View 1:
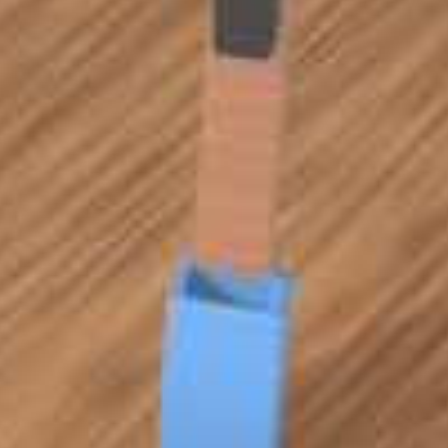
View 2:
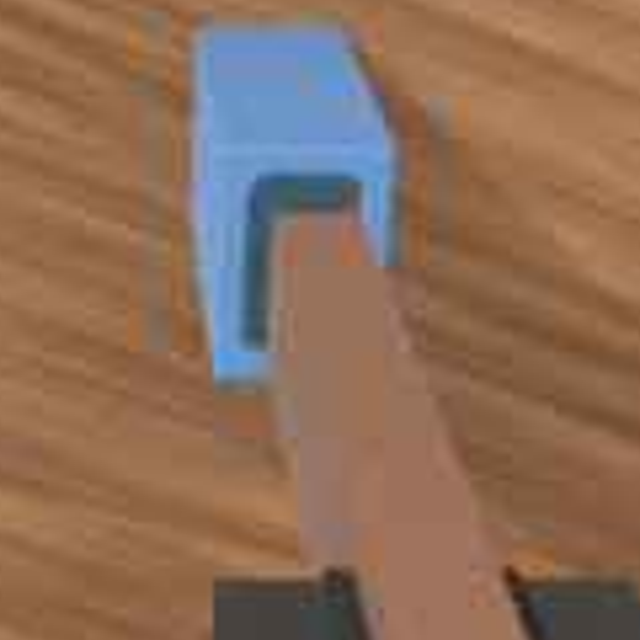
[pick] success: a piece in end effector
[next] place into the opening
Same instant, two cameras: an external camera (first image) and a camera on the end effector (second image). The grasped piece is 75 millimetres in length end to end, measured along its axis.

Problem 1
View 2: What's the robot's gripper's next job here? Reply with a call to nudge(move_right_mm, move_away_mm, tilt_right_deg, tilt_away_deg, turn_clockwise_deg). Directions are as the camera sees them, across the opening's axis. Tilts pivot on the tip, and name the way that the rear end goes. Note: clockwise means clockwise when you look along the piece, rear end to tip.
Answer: nudge(-0.2, -0.1, 0, 0, 0)
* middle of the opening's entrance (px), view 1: [231, 285]
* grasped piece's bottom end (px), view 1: [233, 258]
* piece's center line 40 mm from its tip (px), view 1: [246, 86]
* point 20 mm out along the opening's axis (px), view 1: [236, 202]
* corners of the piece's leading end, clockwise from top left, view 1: [198, 239], [275, 252], [268, 277], [190, 265]
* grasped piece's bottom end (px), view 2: [313, 294]
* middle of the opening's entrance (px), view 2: [304, 267]
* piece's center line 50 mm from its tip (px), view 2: [403, 600]
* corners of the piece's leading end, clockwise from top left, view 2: [272, 213], [365, 214], [354, 373], [264, 372]
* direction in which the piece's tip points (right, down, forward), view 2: [-0.05, -0.38, 0.92]
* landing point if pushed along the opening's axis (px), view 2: [306, 267]
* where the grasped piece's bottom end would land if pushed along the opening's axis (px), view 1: [231, 285]
